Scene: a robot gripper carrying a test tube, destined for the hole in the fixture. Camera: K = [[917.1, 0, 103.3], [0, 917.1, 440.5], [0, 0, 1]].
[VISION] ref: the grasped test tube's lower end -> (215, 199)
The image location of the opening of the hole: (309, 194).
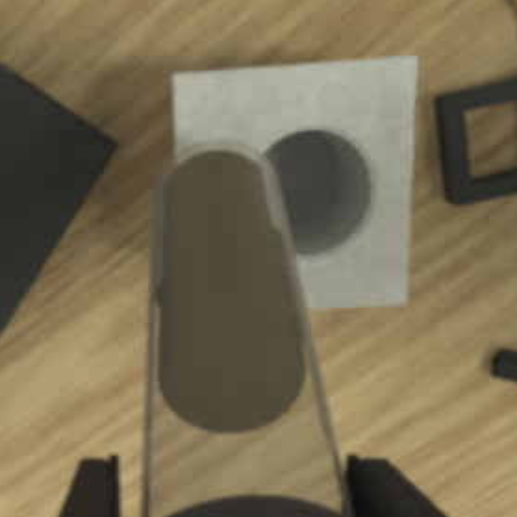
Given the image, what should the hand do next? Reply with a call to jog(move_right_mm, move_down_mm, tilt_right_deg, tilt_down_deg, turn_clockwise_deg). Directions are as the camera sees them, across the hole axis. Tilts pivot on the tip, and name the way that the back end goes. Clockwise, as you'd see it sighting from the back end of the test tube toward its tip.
jog(22.0, 1.8, -2, -18, 0)
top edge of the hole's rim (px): (314, 129)
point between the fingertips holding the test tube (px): (230, 482)
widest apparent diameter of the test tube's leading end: 116 px
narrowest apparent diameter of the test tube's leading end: 107 px
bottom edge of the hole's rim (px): (304, 256)
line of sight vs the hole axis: 9 degrees
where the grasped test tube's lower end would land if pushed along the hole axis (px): (213, 185)
